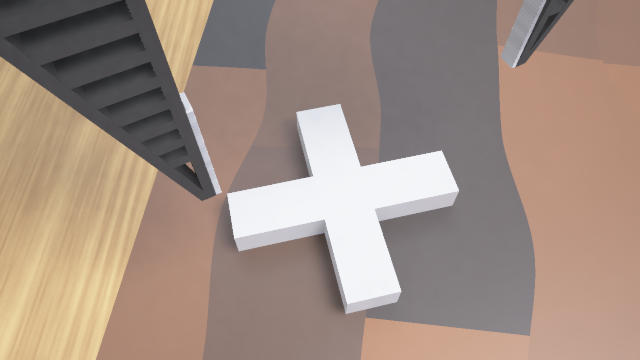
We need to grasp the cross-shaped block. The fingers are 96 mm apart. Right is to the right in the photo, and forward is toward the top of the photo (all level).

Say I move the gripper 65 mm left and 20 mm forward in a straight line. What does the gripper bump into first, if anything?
Nothing
